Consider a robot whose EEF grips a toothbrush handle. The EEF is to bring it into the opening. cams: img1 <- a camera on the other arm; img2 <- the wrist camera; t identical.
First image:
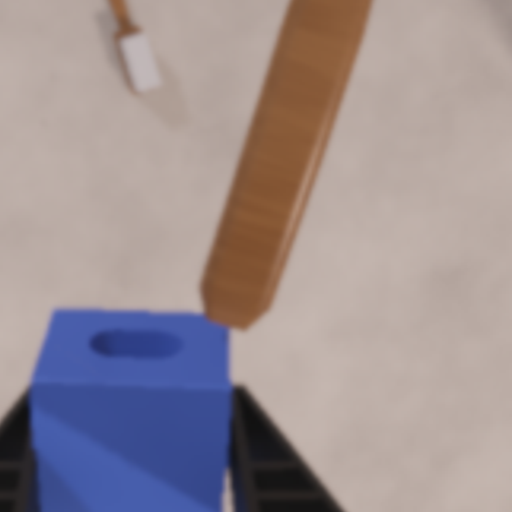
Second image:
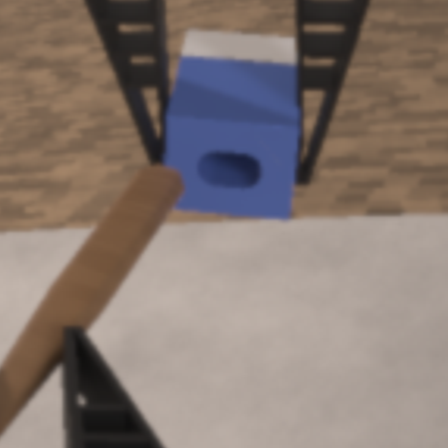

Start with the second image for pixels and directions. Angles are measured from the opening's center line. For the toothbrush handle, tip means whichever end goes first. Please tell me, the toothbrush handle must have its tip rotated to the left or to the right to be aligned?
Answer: To the left.

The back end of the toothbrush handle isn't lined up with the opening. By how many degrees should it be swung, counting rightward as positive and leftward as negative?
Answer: +14.2°

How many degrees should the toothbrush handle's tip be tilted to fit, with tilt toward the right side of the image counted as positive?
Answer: -14.2°

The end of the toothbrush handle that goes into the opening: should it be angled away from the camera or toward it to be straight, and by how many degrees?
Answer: Away from the camera, 7.2°

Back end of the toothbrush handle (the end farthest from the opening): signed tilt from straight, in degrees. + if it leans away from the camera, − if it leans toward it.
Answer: 7.2°

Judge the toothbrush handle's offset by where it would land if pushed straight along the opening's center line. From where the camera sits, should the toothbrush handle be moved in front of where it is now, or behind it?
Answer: in front

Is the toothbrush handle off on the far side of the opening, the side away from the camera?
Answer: Yes

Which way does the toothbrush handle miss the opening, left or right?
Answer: left

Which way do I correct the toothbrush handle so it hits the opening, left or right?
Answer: right

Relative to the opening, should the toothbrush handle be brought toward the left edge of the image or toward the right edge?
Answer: It should be brought toward the right edge.
